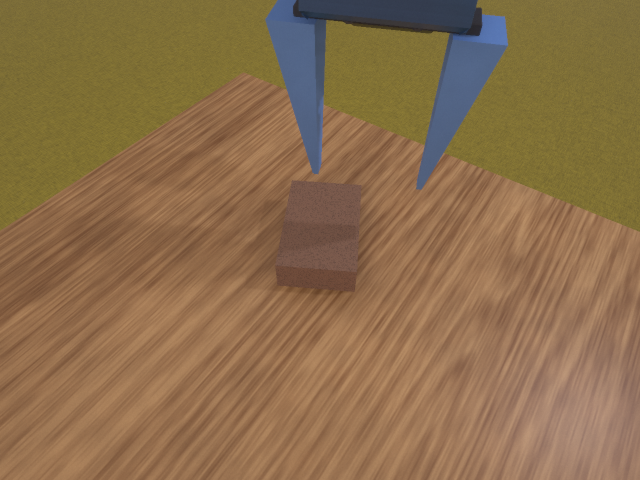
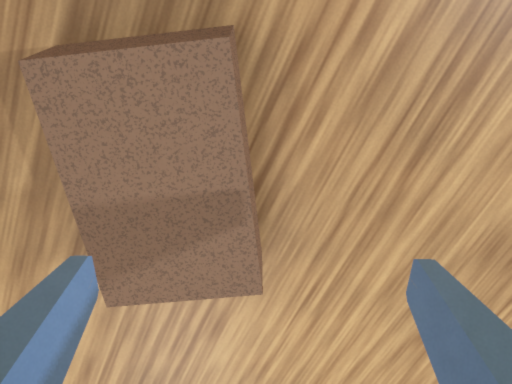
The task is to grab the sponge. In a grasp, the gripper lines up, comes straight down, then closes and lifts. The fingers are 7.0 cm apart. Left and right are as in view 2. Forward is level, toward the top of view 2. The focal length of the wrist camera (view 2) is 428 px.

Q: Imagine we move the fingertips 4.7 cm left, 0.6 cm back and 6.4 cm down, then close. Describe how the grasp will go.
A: A finger hits the sponge on the way in.

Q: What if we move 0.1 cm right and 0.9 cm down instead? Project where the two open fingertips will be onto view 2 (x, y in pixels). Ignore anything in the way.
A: (112, 250) and (403, 253)

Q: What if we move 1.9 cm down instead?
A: (119, 226) and (386, 229)

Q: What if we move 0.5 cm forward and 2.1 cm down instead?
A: (118, 206) and (387, 209)

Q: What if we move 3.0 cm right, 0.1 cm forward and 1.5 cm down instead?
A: (233, 232) and (511, 235)

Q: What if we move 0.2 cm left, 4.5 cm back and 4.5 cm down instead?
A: (153, 290) and (344, 292)
